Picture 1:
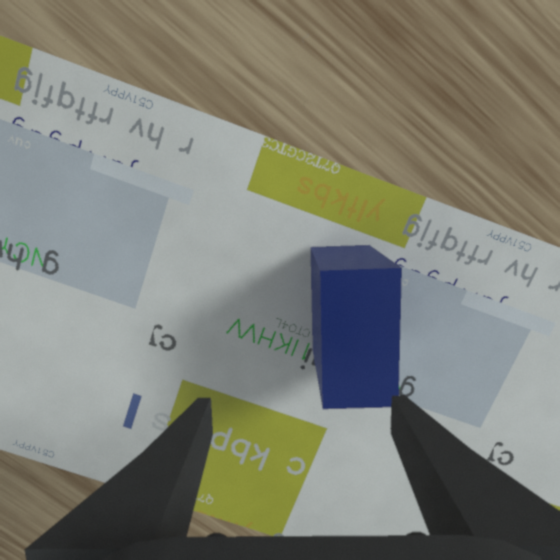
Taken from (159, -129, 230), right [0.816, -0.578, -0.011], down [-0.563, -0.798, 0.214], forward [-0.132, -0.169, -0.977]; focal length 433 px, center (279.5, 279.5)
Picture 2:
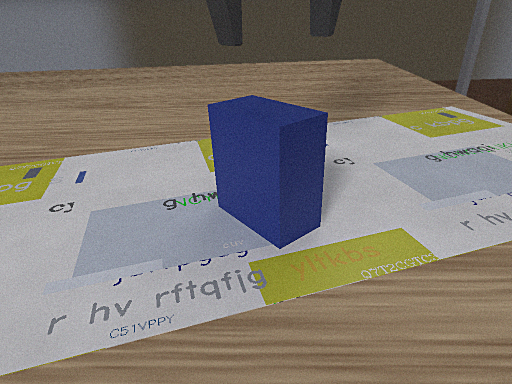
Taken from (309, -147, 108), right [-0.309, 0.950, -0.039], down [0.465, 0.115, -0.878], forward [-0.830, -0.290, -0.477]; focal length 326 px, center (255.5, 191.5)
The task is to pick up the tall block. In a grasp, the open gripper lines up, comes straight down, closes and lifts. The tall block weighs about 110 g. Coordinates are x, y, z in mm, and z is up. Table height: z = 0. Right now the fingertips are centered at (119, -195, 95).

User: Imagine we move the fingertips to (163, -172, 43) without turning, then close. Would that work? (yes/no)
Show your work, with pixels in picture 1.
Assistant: Open fingertips: (277, 261) and (417, 259)
Their height above the table: 43 mm
Way in: clear.
The fingers overlap it by 23 mm from their tips.
Width at the pads: 31 mm
Once gripped, the pads press on it head-on.
Weight: about 110 g
Center of mass: (348, 316), 28 mm horizontally from the middle of where it's gripped
The pads can hold that.
Answer: yes

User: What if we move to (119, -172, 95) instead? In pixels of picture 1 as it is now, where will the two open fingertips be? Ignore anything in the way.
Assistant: (169, 363) and (353, 361)

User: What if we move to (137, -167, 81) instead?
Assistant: (210, 309) and (381, 307)
